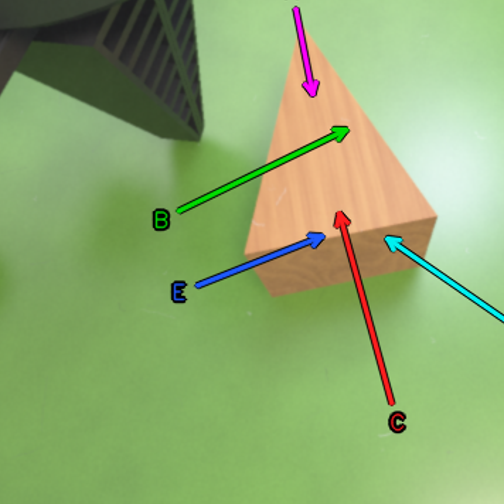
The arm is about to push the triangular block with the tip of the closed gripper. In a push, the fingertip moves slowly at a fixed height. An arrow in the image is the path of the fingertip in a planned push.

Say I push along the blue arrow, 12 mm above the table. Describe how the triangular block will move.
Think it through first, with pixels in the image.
The push goes from (197, 285) to (321, 236).
In the image, it goes mostly right.
The center of mass is at (331, 186). Projected to the push's height, it's at (333, 199).
The push's line passes below the center of mass.
Pushing right, below the center of mass, turns it counterclockwise.
Answer: It slides, and turns counterclockwise by about 25° (seen from above).
